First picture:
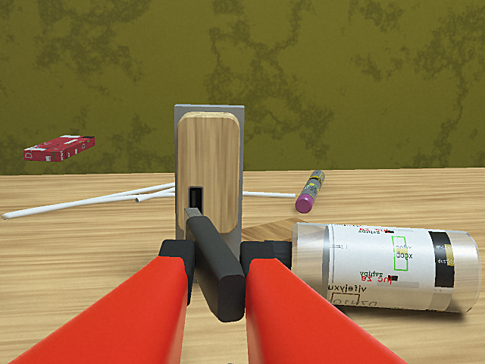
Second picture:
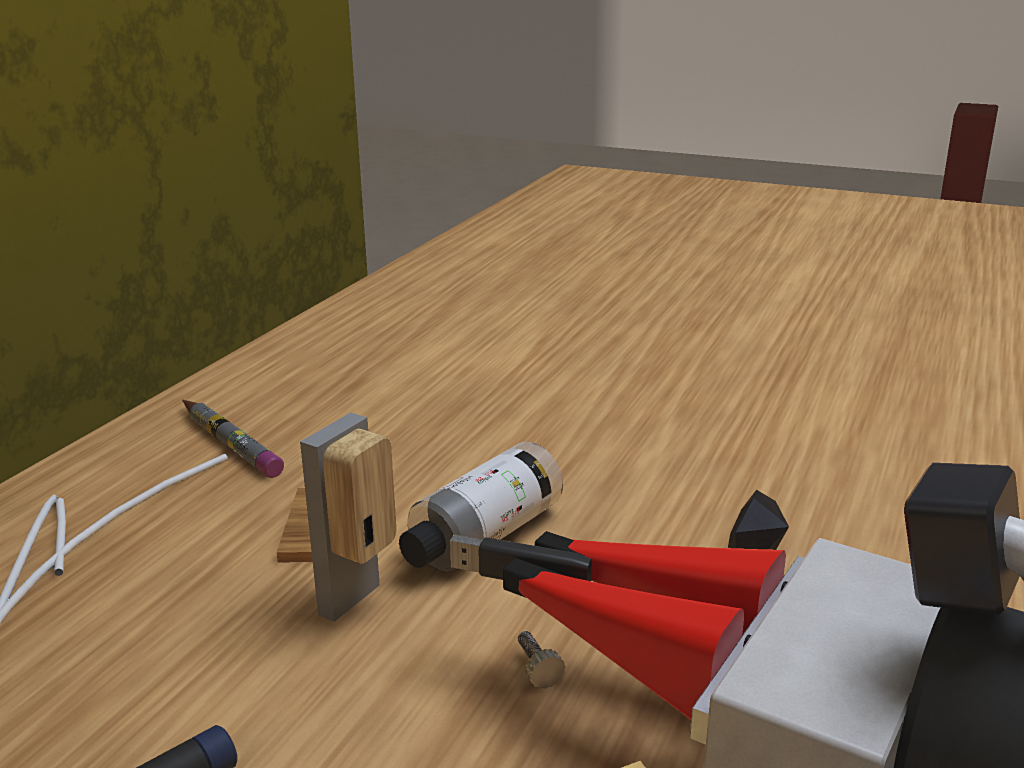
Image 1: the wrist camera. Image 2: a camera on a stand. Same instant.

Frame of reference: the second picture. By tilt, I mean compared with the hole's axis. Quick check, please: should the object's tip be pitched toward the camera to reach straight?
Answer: No
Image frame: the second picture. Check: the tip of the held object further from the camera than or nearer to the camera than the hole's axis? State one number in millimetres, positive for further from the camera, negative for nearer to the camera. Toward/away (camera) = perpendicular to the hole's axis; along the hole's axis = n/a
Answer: -2.4
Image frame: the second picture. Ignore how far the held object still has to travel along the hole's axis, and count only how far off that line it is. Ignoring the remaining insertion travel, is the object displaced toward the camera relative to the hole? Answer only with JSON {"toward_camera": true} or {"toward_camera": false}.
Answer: {"toward_camera": true}
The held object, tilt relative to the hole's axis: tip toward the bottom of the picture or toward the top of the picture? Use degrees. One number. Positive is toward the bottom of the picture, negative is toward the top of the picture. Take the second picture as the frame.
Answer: +9
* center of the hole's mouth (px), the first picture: [195, 202]
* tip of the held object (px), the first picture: [190, 224]
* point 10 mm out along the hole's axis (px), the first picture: [194, 209]
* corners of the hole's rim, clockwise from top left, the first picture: [189, 187], [201, 187], [201, 216], [189, 216]
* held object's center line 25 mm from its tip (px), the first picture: [206, 253]
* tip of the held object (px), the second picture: [452, 550]
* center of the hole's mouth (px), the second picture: [368, 530]
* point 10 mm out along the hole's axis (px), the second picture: [388, 538]
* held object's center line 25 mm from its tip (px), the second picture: [515, 562]
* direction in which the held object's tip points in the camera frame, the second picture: [-0.95, -0.12, 0.29]
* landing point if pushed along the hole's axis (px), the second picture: [368, 520]
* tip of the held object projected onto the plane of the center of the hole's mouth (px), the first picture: [196, 192]
